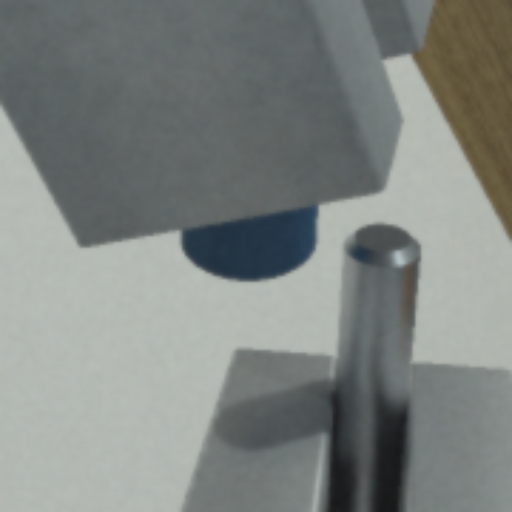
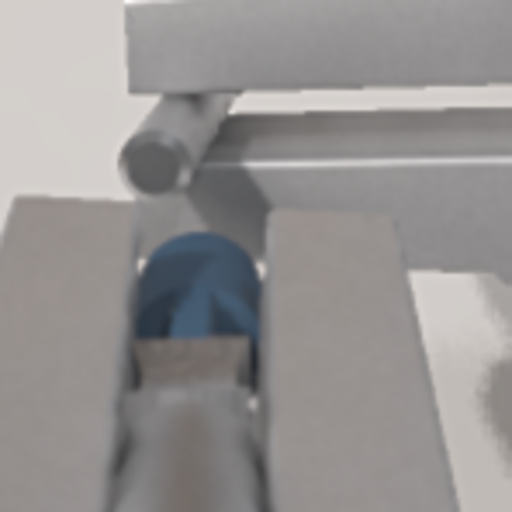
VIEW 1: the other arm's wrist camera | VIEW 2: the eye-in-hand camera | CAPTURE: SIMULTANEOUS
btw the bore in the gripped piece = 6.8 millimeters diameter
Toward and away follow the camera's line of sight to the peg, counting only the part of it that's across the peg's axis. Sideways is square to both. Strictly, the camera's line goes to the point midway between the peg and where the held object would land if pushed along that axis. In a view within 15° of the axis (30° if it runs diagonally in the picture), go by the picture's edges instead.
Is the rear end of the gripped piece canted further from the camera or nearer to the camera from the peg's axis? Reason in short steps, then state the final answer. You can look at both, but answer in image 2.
Leading end at (199, 292)
30 mm back along its center line: (192, 435)
If it were straight, that would be at (139, 436)
The difference has a component of 25.9 px nearer to the camera
At about 14.14 px/mm, that's 25.9 / 14.14 = 1.8 mm
Its rear end leans asin(1.8 / 30) = 3° that way, so its leading end points further from the camera
Final answer: Nearer
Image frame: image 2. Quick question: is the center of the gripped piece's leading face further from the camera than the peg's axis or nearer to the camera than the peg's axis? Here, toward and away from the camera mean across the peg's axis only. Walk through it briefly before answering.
Image 2: leading end at (199, 292), peg at (153, 168)
Image 1: leading end at (248, 241), peg at (382, 237)
Let g be the gap along the axis, d the offset away from image 2's camera, and s the offset to the right in image 2
s ≈ 8.5 mm
In image 2 it looks 6.4 mm out along the axis: 0.29 g + 0.95 d - 0.1 s = 6.4
In image 1 it looks -1.1 mm out along the axis: 0.87 g + 0.25 d - 0.43 s = -1.1
Solving: g = 0.8 mm, d = 7.4 mm
Final answer: Further
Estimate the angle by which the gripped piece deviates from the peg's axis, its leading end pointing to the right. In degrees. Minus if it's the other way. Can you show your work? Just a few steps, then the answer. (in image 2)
Leading end at (199, 292)
30 mm back along its center line: (192, 435)
If it were straight, that would be at (139, 436)
The difference has a component of 46.1 px to the right
At about 15.05 px/mm, that's 46.1 / 15.05 = 3.1 mm
Its rear end leans asin(3.1 / 30) = 6° that way, so its leading end points to the left
Final answer: -6
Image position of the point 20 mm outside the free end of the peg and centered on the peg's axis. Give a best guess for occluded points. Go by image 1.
(399, 8)
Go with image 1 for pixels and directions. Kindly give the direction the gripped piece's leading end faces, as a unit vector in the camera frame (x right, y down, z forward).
[-0.04, 0.84, 0.53]
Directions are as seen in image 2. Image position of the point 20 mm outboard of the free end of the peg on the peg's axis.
(108, 235)
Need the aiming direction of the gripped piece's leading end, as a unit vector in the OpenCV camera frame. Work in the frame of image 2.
[0.01, -0.09, 1.00]
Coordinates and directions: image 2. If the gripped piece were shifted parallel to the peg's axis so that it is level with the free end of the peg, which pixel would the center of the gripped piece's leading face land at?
(201, 289)
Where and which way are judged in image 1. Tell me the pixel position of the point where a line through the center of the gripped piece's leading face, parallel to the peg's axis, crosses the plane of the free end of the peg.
(248, 249)
